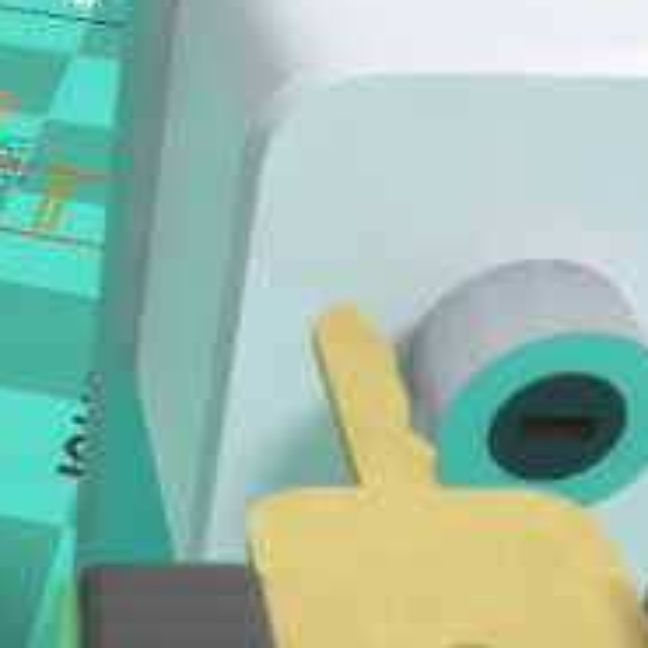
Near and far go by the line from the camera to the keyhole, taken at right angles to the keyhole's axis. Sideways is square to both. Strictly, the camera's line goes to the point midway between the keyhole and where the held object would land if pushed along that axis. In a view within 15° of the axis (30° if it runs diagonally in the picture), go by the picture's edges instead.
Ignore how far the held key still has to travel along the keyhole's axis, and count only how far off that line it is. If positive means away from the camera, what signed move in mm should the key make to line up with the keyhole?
+21 mm
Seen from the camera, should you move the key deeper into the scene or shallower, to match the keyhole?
Deeper
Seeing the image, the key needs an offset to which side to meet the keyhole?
The right
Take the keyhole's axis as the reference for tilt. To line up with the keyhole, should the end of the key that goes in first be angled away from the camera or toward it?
toward
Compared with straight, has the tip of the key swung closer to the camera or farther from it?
farther
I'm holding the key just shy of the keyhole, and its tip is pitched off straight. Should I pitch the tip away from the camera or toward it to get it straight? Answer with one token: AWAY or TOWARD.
TOWARD
